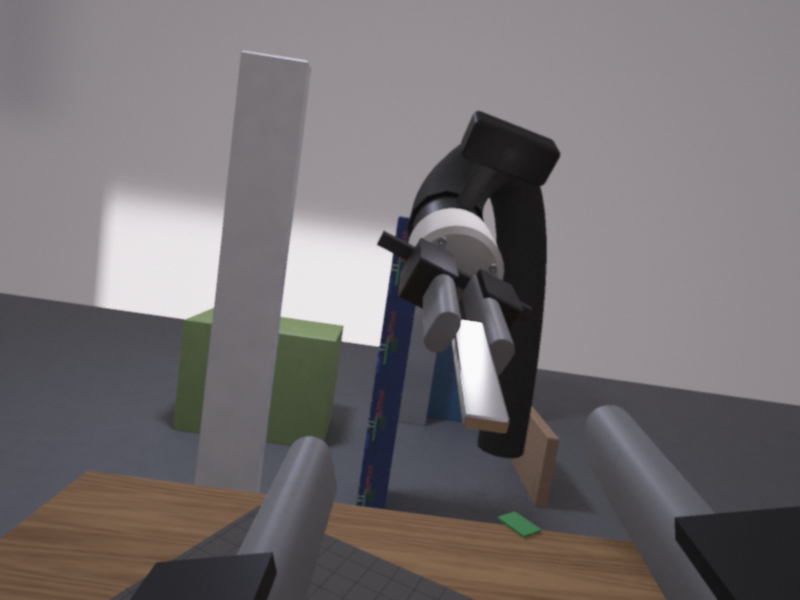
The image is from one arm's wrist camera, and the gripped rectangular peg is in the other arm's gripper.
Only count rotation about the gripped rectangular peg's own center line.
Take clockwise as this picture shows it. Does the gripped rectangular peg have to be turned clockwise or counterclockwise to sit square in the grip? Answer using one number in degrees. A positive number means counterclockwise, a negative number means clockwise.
-20
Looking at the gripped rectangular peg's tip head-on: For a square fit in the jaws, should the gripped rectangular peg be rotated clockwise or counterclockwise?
Clockwise
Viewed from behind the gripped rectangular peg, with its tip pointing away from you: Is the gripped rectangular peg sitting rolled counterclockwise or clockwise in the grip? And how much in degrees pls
Clockwise, 20°
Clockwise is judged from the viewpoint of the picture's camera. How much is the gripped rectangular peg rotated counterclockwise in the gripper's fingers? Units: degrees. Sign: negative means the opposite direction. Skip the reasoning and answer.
20
